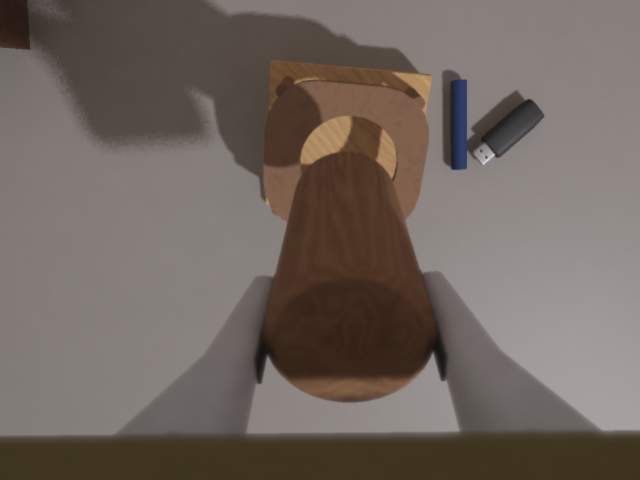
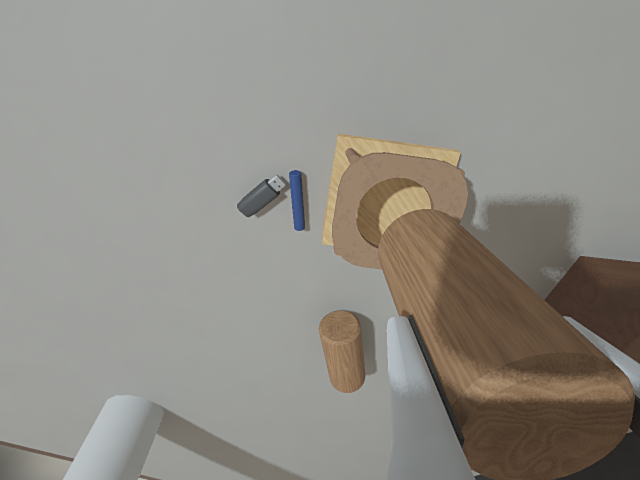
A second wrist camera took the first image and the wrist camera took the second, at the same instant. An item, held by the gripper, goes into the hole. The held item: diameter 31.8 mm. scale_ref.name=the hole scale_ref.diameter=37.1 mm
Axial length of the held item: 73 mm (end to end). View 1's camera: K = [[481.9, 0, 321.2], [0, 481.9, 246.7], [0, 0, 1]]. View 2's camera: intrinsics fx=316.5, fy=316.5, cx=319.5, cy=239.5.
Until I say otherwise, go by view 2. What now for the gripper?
It's lined up and straight, so guide it straight in.
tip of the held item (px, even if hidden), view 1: [345, 199]
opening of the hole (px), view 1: [348, 165]
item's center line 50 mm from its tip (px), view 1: [347, 280]
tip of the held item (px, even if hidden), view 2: [419, 247]
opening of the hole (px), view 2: [394, 216]
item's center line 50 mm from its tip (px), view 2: [480, 339]
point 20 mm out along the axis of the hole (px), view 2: [405, 232]
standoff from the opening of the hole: 35.0 mm
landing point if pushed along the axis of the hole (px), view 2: [398, 215]
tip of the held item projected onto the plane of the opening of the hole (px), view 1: [344, 165]
